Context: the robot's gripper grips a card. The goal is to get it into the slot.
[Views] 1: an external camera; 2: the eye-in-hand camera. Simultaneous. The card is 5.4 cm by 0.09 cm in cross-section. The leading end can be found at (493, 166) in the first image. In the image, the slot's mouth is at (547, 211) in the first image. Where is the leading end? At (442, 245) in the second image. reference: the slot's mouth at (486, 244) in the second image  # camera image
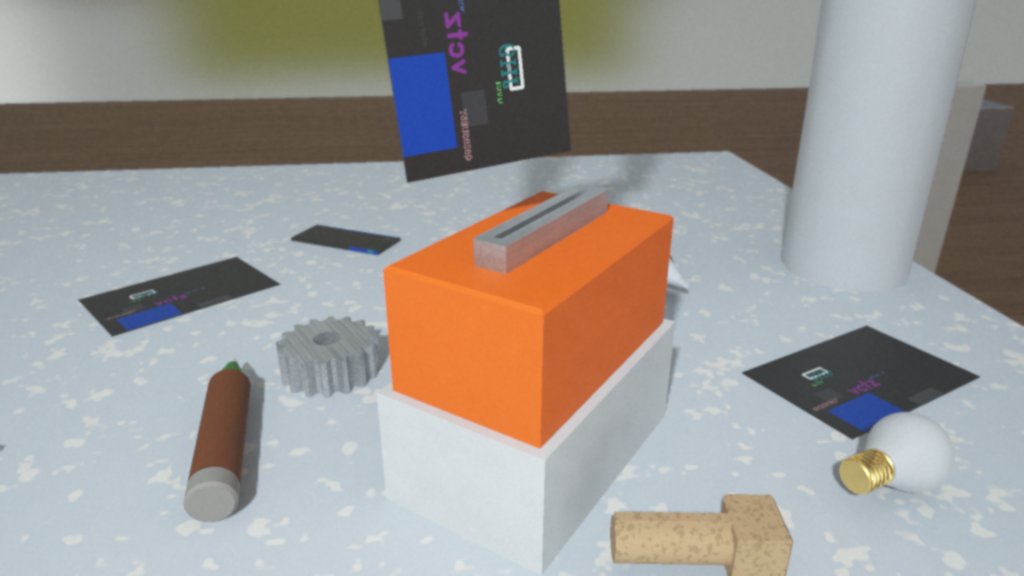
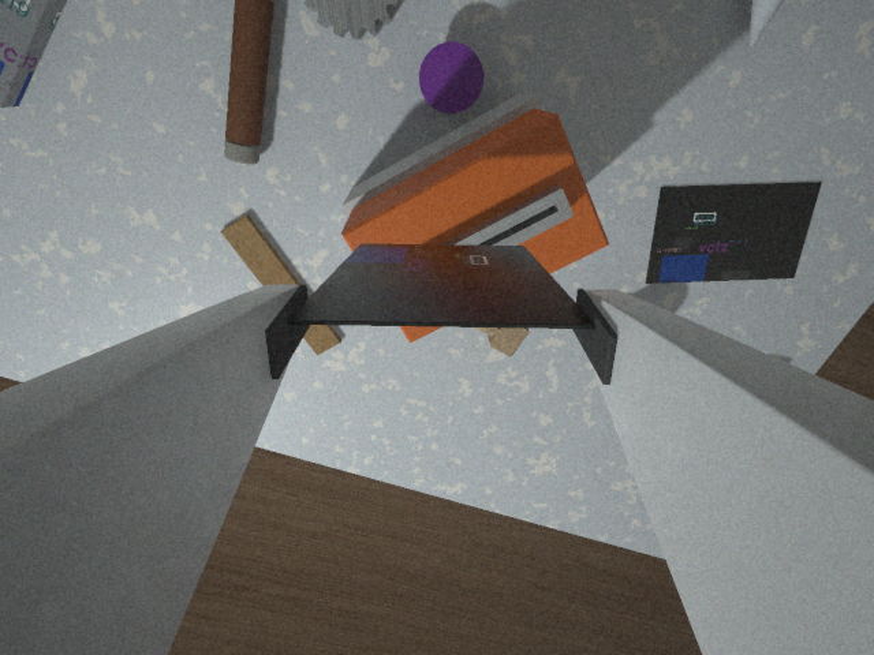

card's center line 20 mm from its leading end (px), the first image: (485, 96)
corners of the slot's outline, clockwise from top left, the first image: (493, 236), (585, 188), (592, 189), (501, 238)
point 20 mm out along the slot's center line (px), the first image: (549, 147)
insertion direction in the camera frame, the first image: [0.00, 0.91, 0.42]
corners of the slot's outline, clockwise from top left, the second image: (416, 276), (555, 204), (558, 211), (420, 282)
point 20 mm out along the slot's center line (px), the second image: (493, 262)
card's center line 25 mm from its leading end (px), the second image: (442, 259)
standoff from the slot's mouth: 15.4 mm
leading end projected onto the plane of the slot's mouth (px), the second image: (440, 233)
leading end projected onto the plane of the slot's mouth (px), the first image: (493, 215)

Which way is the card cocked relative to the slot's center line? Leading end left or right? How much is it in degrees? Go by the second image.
0 deg

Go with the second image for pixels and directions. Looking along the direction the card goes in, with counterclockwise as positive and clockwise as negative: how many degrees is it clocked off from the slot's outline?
-29°

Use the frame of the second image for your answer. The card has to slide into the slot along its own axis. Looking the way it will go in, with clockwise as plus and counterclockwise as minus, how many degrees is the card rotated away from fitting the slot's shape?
+29°

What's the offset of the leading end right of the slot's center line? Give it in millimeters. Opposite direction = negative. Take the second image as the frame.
-14.6

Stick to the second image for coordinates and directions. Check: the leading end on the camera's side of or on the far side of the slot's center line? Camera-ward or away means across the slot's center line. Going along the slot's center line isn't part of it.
camera's side

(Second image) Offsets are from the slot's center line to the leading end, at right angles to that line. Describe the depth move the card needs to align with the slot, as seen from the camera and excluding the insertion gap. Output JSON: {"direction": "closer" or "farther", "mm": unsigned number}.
{"direction": "farther", "mm": 9.1}

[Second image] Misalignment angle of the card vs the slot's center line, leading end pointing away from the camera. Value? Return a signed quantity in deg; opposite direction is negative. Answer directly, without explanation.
8

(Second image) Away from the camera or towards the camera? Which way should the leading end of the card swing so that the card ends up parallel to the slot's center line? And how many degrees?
8 deg towards
